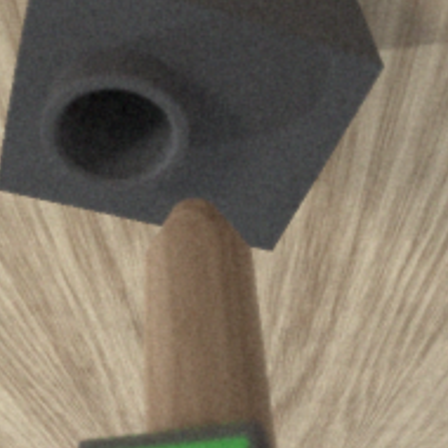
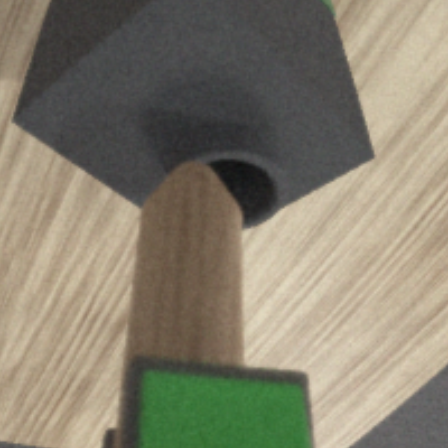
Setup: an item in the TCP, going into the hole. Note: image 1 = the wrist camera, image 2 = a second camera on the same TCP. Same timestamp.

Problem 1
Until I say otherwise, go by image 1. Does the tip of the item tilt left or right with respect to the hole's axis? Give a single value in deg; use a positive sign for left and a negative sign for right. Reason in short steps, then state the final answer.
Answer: Tip at (194, 214)
30 mm back along its center line: (204, 360)
If it were straight, that would be at (193, 357)
The difference has a component of 11.5 px right
At about 6.65 px/mm, that's 11.5 / 6.65 = 1.7 mm
Its back end leans asin(1.7 / 30) = 3° that way, so its tip points left
Answer: +3

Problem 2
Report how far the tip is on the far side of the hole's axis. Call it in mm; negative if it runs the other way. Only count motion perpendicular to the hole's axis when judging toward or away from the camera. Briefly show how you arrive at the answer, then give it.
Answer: Image 1: tip at (194, 214), hole at (115, 138)
Image 2: tip at (193, 177), hole at (227, 195)
Let g be the gap along the axis, d the offset away from image 1's camera, and s the offset to the right in image 1
s ≈ 15.1 mm
In image 1 it looks 11.2 mm out along the axis: 0.63 g + 0.77 d - 0.08 s = 11.2
In image 2 it looks -3.7 mm out along the axis: 0.75 g - 0.51 d - 0.42 s = -3.7
Solving: g = 9.3 mm, d = 8.5 mm
Answer: +8.5

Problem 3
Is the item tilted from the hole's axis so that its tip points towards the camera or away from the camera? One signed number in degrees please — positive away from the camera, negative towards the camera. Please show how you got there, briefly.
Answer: If it were straight, the item would be seen about 45° from end-on
It's seen about 47° from end-on
Its back end leans 47 - 45 = 2° away from the camera, so its tip points towards the camera
Answer: -2
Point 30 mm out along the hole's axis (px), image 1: (97, 267)
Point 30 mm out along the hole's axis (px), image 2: (232, 311)
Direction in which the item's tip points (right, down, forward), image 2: [0.04, -0.73, 0.68]
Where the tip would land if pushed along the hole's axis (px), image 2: (193, 143)
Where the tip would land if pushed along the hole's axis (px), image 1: (195, 179)

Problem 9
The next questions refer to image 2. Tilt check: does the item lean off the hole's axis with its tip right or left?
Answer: Right

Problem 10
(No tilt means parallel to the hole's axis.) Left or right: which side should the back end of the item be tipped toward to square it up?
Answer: Right

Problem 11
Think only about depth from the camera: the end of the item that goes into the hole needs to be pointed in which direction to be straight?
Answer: Toward the camera

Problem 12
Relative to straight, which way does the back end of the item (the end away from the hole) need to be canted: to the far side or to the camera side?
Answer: Far side
